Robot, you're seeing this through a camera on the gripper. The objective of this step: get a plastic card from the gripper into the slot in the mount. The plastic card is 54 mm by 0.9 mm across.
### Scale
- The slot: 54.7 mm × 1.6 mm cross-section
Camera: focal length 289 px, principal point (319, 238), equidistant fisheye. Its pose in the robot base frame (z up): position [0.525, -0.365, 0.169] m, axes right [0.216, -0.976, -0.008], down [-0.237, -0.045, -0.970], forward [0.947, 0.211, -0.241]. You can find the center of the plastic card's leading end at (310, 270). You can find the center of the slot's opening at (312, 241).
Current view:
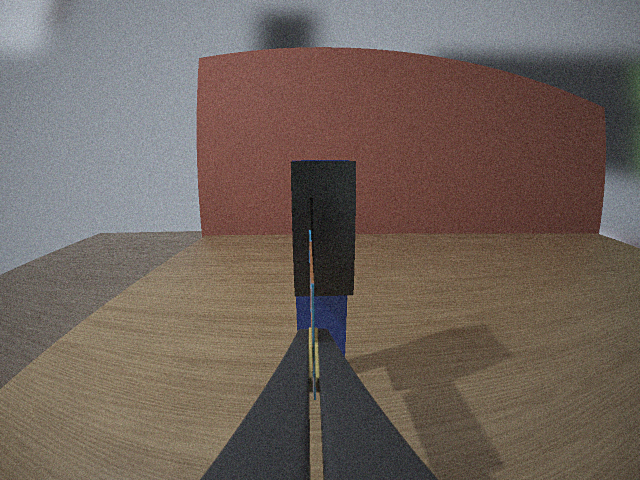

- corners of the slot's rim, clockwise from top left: (310, 199), (313, 199), (314, 280), (311, 280)
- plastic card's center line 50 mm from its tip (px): (311, 306)
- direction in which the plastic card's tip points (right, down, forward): [-0.04, -0.24, 0.97]
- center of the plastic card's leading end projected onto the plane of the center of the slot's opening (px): (310, 270)
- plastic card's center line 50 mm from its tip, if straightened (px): (311, 306)
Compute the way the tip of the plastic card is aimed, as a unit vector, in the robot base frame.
[0.97, 0.26, 0.00]
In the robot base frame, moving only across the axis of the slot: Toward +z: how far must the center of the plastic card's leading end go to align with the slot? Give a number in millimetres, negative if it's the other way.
19
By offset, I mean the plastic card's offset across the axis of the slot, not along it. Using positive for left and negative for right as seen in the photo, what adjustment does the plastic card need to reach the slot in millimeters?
-2 mm
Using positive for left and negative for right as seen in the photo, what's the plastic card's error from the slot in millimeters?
+2 mm
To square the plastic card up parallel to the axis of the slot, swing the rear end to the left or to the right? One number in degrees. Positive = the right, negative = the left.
0
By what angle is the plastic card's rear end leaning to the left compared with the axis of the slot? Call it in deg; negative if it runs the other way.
0
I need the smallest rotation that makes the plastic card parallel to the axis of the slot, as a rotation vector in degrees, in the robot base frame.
[0, 0, 0]
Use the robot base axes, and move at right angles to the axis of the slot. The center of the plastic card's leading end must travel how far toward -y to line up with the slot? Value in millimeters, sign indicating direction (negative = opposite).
1
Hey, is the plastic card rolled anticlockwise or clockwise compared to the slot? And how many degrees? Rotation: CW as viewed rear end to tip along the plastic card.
0°
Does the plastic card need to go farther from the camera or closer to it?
Closer to the camera, by 19 mm.
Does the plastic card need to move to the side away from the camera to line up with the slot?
No
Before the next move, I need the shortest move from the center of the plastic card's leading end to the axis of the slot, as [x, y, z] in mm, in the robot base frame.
[0.4, -1.4, 19.0]
